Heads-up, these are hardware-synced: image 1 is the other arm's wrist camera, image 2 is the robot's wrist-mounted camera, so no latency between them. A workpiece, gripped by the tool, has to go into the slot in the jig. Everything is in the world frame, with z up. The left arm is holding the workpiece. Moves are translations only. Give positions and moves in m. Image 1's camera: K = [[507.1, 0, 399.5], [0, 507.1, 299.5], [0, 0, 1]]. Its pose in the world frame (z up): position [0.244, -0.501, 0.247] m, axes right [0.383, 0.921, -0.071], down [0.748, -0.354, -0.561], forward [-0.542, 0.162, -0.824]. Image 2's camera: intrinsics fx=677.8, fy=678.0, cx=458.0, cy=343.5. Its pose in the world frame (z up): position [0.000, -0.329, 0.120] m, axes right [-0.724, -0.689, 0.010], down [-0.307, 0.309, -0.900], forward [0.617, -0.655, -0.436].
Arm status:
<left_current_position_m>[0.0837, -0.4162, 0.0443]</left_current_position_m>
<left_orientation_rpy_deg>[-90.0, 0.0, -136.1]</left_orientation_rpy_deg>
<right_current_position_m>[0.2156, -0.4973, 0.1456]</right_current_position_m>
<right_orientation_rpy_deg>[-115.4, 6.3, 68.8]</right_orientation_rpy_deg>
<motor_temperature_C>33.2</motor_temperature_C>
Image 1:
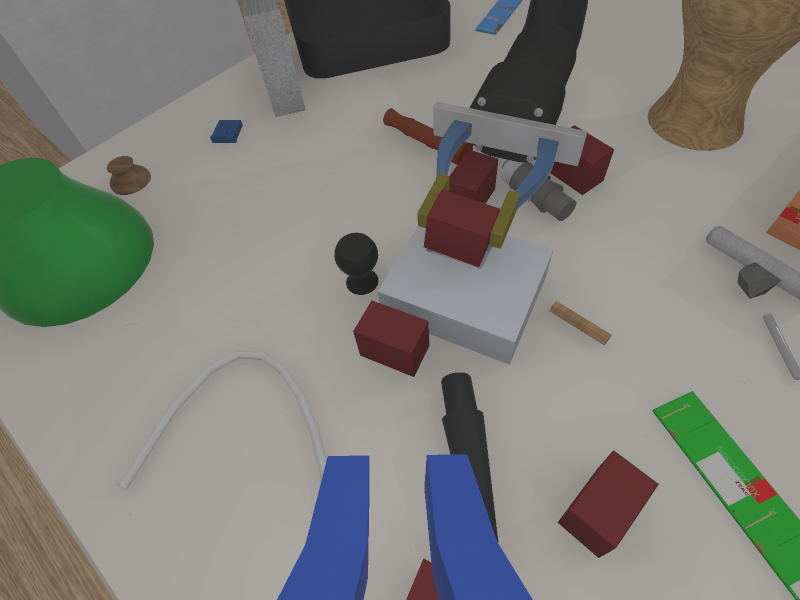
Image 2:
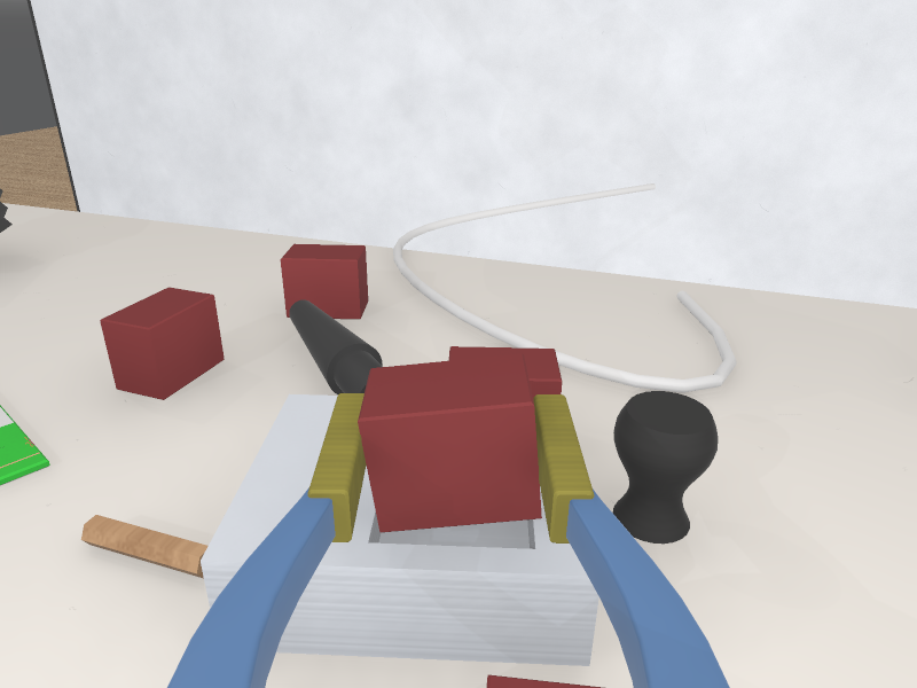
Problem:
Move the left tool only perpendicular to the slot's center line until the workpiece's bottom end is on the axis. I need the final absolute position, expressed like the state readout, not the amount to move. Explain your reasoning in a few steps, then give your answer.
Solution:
Now at [0.0837, -0.4162, 0.0443]
Move by [-0.0003, 0.0022, 0.0000]
x: 0.0837 - 0.0003 = 0.0834
y: -0.4162 + 0.0022 = -0.4140
z: 0.0443 + 0.0000 = 0.0443
So: [0.0834, -0.4140, 0.0443]

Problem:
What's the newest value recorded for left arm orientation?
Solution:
[-90.0, 0.0, -136.1]
